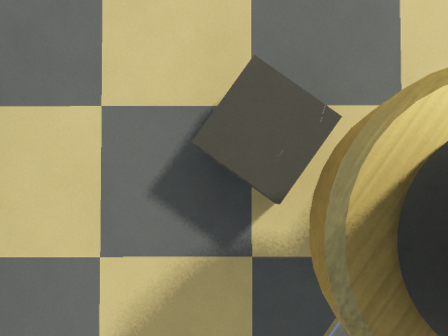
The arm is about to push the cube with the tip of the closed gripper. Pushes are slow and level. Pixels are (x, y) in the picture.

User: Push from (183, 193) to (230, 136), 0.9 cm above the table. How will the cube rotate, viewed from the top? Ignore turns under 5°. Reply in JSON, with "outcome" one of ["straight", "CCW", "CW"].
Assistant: {"outcome": "CW"}
